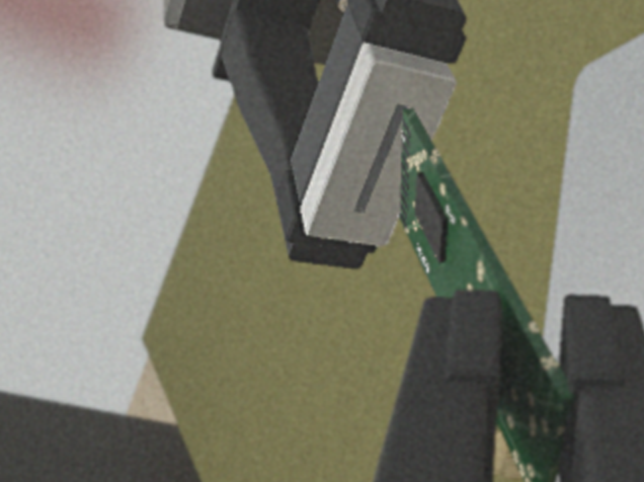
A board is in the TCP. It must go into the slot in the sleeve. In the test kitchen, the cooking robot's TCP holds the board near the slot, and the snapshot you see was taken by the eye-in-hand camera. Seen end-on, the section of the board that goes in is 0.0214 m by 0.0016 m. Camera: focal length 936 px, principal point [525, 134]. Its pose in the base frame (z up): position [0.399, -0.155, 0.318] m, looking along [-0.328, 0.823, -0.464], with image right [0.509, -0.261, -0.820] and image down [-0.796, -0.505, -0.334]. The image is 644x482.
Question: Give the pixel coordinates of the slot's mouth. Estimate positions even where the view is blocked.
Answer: [379, 160]

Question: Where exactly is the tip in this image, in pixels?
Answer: [405, 164]

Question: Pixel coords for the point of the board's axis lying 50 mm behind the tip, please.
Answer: [539, 424]

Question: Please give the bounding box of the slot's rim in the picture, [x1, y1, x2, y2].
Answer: [352, 103, 408, 213]

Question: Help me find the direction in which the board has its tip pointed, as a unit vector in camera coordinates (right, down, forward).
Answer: [-0.40, -0.57, 0.71]

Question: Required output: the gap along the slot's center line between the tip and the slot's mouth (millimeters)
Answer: 10.4 mm

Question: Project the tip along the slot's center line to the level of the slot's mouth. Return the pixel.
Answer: [392, 129]

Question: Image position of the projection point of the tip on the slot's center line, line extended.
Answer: [392, 196]

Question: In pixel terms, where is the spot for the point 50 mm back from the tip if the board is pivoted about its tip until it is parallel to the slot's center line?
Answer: [500, 413]

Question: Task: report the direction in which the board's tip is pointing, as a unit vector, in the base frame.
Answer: [0.02, 0.98, 0.19]

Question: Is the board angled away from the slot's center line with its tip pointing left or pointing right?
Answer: Left

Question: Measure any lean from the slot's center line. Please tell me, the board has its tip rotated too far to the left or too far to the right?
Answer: Too far to the left.

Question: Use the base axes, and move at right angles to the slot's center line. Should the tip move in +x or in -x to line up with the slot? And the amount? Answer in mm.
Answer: -x, 6.0 mm

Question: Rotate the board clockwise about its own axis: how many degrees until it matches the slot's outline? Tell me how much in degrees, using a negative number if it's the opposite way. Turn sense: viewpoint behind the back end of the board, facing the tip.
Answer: 20

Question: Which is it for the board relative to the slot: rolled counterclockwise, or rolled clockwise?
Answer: Counterclockwise

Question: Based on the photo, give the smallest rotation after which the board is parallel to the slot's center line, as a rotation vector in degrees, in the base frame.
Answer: [-7, 0, 1]

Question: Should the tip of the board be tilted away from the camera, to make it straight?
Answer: Yes

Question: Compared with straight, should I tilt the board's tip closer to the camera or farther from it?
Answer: Farther from the camera.

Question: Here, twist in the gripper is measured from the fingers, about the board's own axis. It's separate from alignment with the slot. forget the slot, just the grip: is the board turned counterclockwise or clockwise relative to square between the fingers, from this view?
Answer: clockwise

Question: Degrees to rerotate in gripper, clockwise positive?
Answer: -3°

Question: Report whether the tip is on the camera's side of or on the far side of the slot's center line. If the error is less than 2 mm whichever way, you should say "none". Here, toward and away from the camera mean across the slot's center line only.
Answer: Camera's side

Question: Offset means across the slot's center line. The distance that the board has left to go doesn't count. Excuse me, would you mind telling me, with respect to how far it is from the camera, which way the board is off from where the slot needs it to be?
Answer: Too near the camera
